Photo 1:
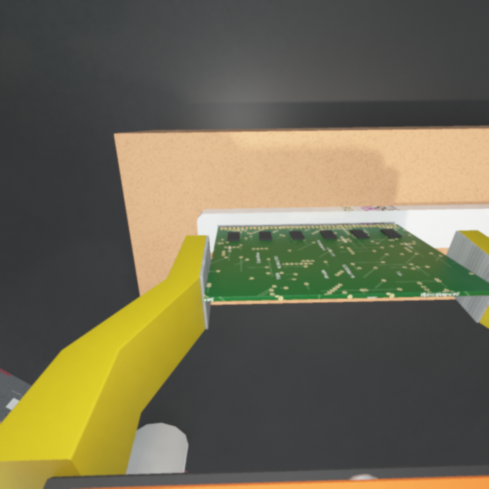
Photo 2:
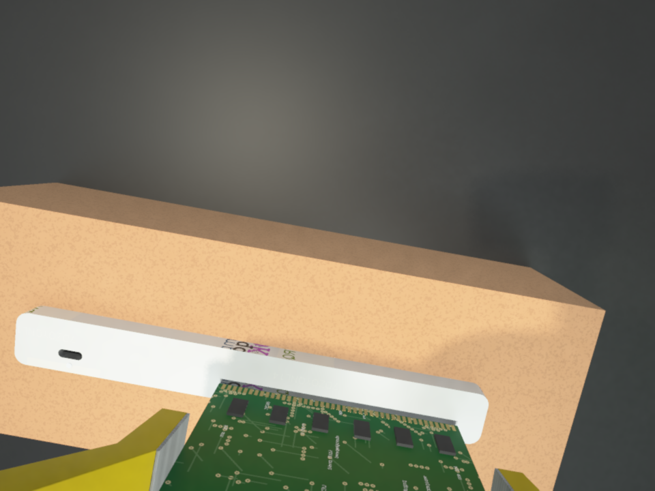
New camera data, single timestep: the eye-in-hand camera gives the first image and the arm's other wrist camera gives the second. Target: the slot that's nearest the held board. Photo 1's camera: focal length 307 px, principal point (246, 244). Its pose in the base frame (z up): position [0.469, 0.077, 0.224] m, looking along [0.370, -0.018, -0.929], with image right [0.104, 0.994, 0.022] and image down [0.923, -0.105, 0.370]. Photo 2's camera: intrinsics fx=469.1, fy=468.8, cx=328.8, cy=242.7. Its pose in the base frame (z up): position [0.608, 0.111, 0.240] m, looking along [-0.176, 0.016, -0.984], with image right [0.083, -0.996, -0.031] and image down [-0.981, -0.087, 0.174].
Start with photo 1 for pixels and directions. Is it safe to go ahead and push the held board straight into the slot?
Yes. It's lined up and straight, so push it straight in.
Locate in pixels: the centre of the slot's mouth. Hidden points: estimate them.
(306, 225)
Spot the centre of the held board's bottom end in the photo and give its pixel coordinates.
(307, 227)
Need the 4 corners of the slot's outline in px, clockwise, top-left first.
(221, 225), (392, 222), (391, 226), (221, 229)
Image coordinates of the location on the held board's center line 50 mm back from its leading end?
(338, 273)
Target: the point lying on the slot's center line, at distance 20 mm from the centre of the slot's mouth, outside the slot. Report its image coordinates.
(316, 240)
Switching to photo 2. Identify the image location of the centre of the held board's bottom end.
(338, 406)
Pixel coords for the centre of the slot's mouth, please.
(338, 402)
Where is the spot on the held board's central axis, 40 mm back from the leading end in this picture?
(336, 479)
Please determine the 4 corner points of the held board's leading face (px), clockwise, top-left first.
(225, 383), (451, 424), (450, 428), (224, 387)
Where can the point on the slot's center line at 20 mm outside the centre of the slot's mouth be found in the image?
(337, 433)
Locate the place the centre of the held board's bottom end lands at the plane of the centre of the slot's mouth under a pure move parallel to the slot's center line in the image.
(338, 403)
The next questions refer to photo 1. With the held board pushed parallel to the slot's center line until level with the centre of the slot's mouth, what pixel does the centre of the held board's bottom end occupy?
(306, 225)
